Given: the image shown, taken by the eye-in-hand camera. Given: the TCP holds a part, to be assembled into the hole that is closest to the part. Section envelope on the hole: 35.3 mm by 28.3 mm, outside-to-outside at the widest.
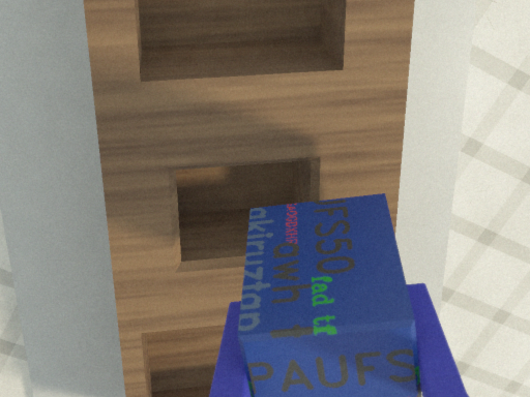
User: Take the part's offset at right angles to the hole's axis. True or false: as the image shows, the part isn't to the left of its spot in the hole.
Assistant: True

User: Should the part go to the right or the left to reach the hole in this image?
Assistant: The left

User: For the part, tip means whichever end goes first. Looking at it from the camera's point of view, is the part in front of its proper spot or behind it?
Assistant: behind

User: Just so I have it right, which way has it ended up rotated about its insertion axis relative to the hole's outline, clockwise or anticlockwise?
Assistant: Anticlockwise

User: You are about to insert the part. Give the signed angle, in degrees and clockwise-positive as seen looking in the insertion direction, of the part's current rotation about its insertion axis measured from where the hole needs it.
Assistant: -9°

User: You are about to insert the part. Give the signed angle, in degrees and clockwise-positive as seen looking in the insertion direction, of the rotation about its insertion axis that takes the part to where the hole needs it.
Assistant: +9°

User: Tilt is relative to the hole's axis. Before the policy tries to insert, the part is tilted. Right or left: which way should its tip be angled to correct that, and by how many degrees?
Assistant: Left, 10 degrees

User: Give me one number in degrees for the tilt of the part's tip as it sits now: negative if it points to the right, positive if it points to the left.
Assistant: -10°
